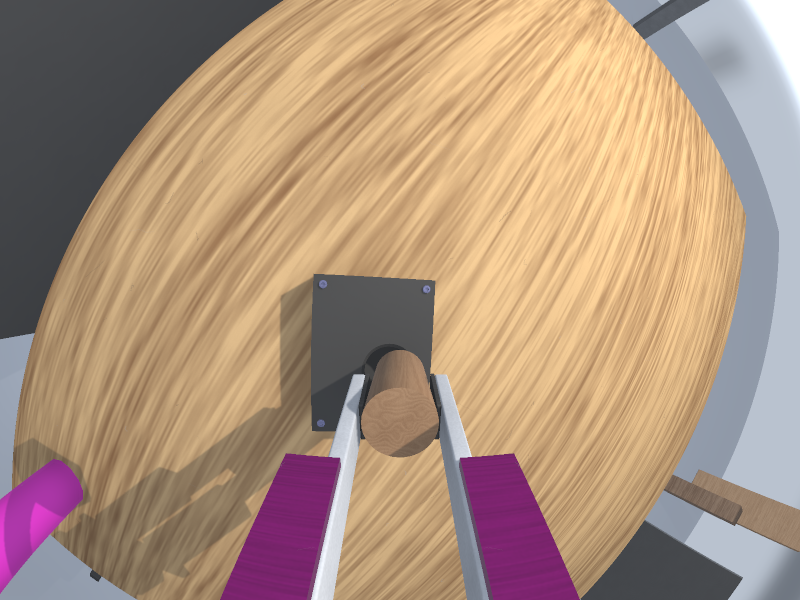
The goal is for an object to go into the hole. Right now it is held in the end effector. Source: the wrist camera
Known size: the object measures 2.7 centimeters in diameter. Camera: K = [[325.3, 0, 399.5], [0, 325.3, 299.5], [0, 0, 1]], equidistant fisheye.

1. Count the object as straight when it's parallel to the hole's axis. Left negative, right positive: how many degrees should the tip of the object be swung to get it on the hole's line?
-14°
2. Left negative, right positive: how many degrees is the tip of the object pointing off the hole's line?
14°
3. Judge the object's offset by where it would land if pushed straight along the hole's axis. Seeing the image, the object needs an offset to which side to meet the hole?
The left
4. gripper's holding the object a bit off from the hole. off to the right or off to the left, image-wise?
to the right
